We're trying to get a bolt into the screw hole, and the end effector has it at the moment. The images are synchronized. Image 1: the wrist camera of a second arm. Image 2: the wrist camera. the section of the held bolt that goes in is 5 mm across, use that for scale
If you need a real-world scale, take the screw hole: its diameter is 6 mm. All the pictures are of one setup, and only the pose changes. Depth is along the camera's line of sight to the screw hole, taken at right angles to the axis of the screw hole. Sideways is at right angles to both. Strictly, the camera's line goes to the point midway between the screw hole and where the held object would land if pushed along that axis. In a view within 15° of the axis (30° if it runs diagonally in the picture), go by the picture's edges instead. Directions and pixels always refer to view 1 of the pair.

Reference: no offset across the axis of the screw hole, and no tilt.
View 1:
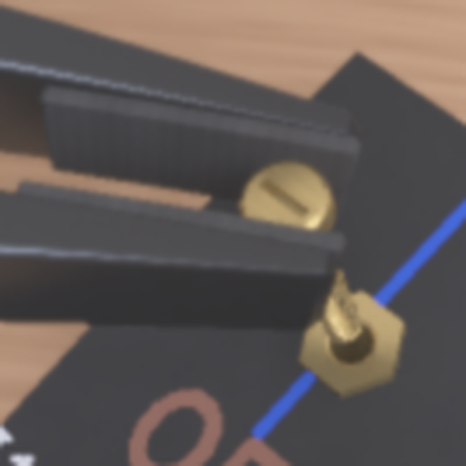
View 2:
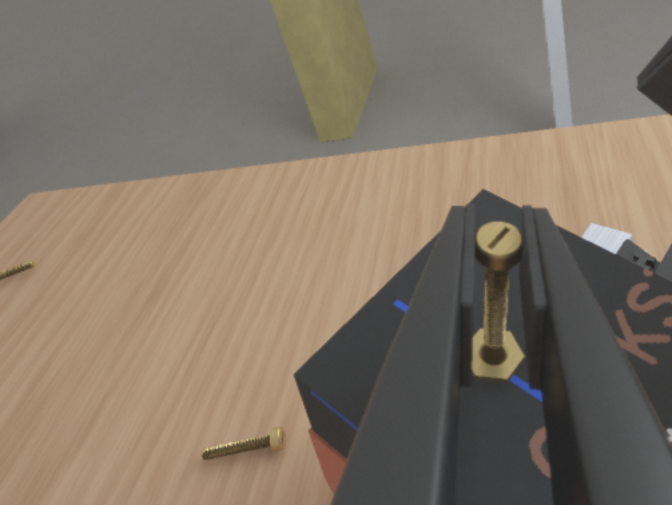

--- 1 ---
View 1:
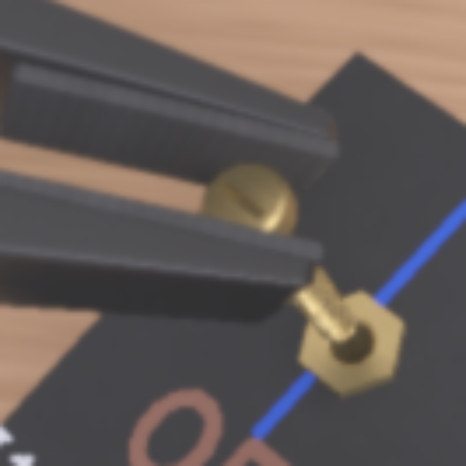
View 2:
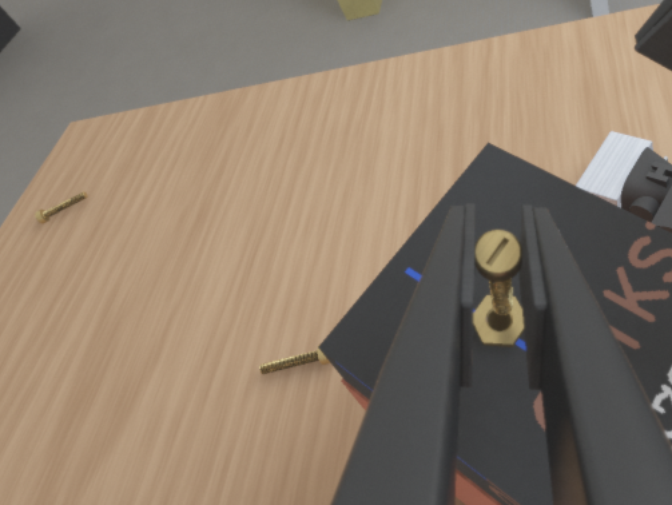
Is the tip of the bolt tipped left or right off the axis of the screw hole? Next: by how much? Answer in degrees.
Right, 6°
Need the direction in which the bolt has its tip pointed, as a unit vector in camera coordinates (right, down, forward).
[0.25, 0.27, 0.93]

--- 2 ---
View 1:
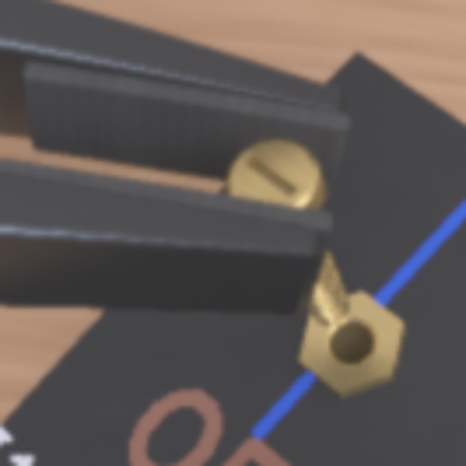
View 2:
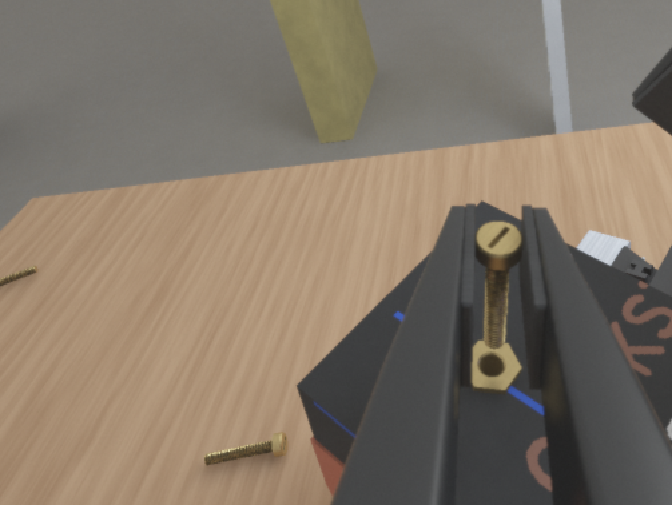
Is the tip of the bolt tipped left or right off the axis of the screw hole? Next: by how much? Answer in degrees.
0°
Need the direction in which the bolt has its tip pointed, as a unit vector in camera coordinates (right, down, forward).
[0.13, 0.28, 0.95]

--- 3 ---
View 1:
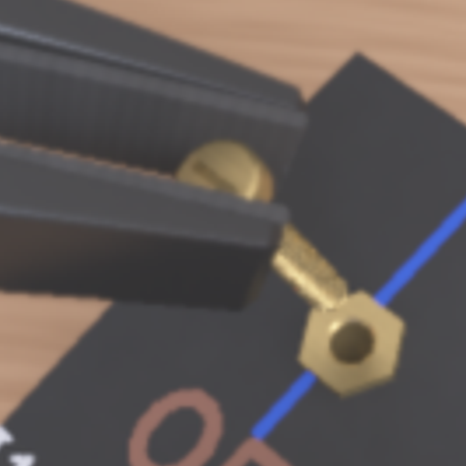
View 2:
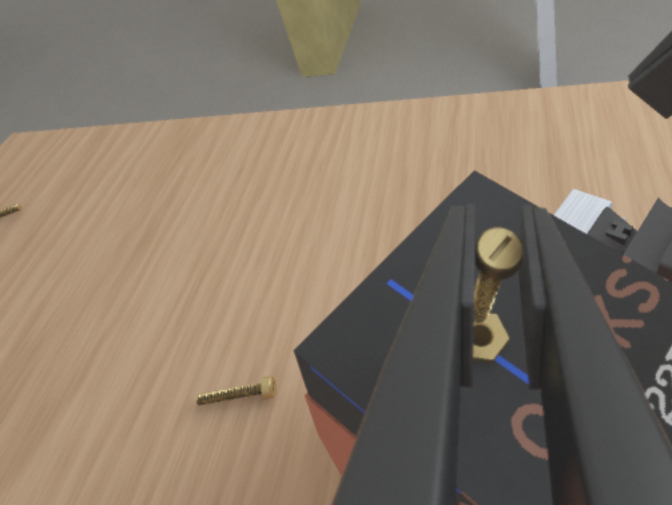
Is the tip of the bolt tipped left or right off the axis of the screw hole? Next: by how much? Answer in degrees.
Right, 9°
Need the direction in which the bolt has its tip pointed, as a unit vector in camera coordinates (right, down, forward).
[0.29, 0.22, 0.93]

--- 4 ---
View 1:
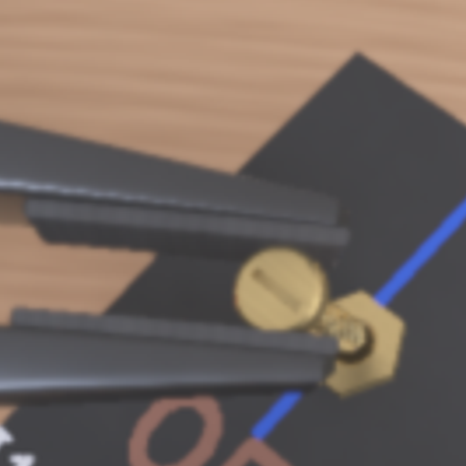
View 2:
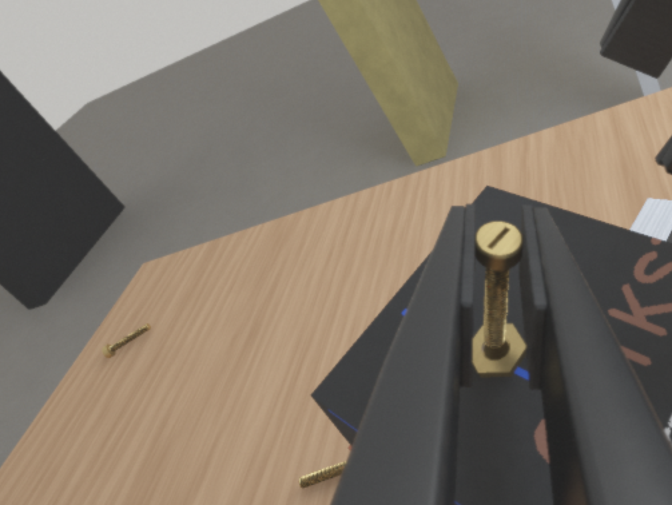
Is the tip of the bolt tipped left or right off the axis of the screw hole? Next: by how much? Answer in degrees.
Right, 8°
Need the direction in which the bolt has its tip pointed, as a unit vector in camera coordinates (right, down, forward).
[0.17, 0.03, 0.98]
